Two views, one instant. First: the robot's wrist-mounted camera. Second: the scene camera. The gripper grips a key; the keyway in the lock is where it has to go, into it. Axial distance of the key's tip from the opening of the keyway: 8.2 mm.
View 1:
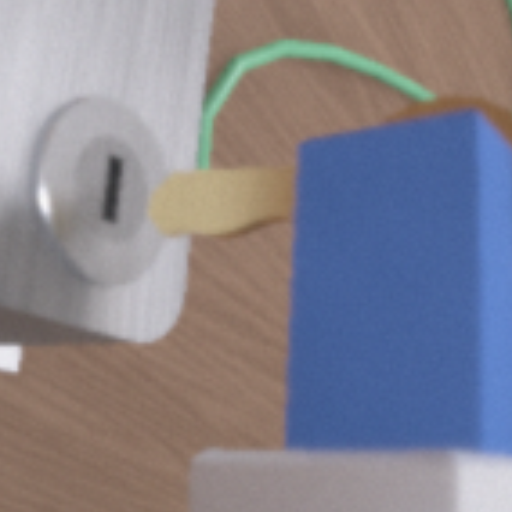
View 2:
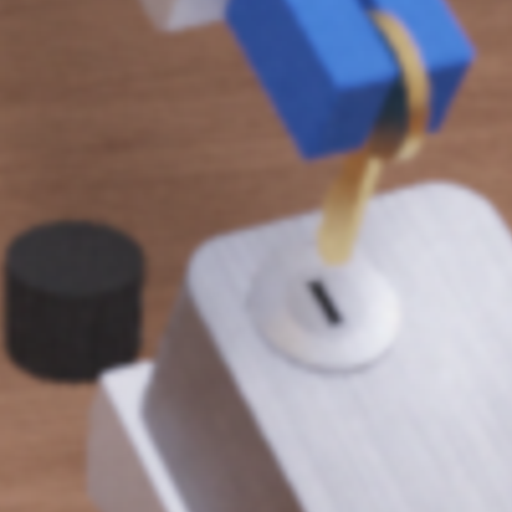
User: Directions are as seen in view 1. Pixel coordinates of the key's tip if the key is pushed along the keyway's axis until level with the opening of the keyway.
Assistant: [110, 214]

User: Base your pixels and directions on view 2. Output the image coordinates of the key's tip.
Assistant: [328, 258]

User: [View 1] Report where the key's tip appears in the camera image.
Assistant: [154, 207]

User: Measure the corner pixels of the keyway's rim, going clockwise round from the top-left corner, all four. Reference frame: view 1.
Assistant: [109, 152], [123, 159], [115, 225], [101, 219]

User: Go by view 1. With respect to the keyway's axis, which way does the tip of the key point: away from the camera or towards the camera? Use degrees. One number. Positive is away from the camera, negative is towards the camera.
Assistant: 2

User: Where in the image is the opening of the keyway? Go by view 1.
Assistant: [112, 188]

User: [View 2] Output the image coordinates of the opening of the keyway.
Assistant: [325, 303]

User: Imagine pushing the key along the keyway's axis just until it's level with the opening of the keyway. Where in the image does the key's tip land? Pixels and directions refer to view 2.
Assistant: [315, 286]

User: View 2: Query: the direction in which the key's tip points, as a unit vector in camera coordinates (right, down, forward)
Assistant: [-0.19, 0.70, 0.69]

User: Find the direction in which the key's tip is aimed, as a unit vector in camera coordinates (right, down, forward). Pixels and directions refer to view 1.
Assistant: [-0.90, 0.02, 0.44]

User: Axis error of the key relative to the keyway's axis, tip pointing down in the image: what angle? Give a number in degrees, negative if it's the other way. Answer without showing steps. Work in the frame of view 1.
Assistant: -6

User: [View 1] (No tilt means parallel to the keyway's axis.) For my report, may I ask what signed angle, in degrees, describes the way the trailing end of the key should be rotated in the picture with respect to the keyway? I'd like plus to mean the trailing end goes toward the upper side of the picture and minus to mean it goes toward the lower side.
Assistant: +6°

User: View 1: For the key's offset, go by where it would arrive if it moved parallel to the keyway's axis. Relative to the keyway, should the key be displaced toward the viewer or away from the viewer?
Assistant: Away from the viewer

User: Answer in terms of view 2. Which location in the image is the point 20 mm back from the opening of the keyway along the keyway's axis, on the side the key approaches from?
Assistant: [357, 233]

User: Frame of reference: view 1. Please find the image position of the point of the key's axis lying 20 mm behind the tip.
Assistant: [280, 205]

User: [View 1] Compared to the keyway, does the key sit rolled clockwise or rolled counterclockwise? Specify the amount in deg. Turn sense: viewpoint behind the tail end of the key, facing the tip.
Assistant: Clockwise, 1°

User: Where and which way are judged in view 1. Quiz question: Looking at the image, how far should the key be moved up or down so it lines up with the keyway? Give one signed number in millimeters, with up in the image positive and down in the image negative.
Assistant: +3 mm

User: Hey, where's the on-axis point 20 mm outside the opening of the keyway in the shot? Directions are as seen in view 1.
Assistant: [227, 167]

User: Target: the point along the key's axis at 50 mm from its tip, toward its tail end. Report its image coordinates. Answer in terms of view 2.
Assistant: [392, 43]
